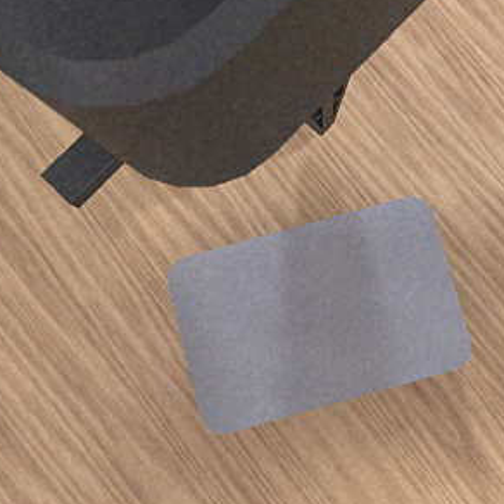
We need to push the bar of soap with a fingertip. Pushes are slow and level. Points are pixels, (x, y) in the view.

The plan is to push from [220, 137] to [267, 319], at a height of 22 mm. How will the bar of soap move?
It slides, and turns counterclockwise by about 30° (seen from above).
